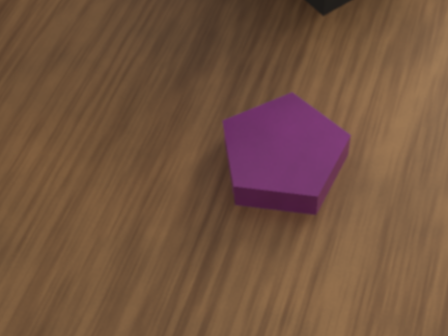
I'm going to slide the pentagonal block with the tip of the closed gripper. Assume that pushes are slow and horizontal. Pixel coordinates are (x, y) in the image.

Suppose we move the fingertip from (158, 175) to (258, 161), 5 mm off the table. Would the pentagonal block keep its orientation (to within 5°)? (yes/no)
yes
